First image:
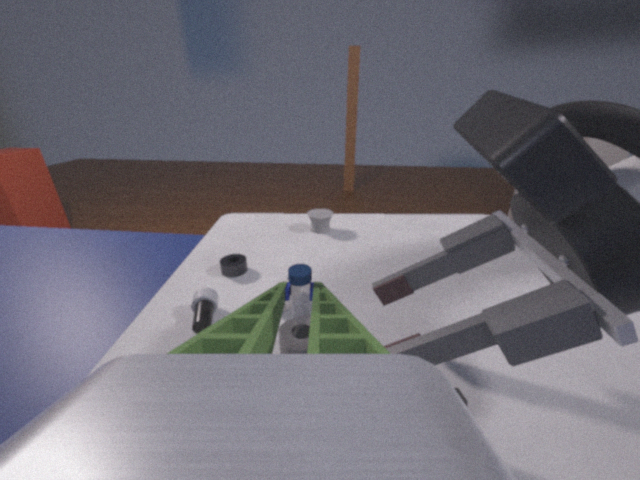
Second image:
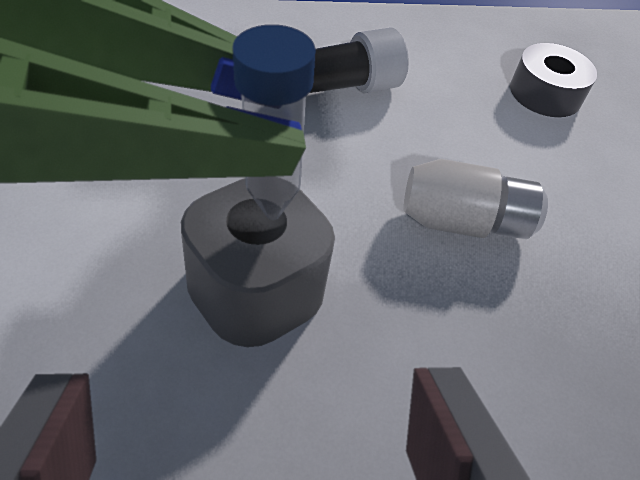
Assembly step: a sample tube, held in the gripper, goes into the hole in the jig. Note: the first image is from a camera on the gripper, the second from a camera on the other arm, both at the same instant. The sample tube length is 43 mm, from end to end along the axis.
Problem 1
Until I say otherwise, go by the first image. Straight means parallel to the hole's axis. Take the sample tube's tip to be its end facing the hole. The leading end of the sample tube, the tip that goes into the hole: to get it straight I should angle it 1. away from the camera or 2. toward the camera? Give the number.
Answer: 2
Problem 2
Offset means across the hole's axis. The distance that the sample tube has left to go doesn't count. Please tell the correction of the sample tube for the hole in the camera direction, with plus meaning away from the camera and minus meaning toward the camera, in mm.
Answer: -4 mm
